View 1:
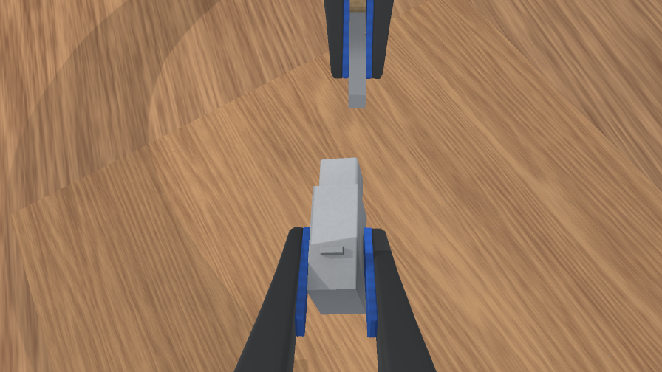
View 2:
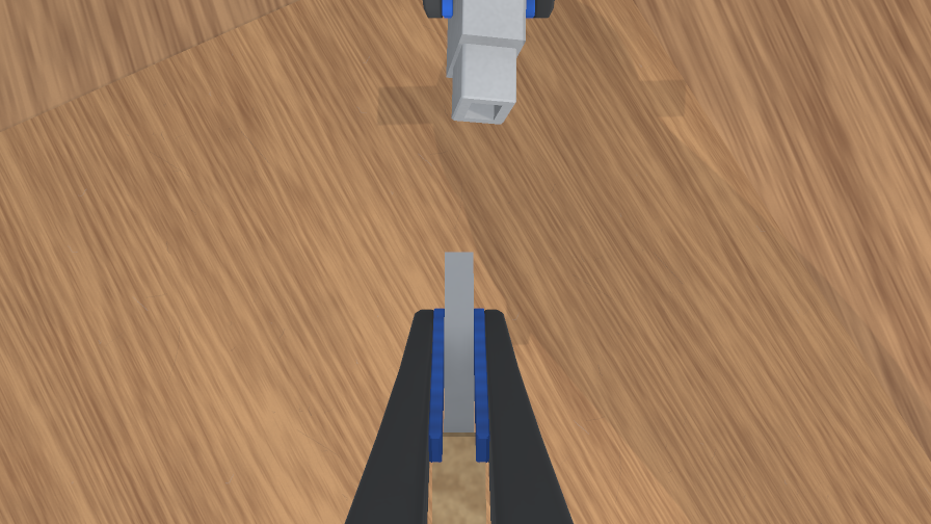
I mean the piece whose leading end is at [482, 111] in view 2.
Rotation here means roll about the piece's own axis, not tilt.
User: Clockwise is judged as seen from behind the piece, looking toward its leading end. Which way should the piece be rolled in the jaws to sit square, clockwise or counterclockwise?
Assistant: clockwise
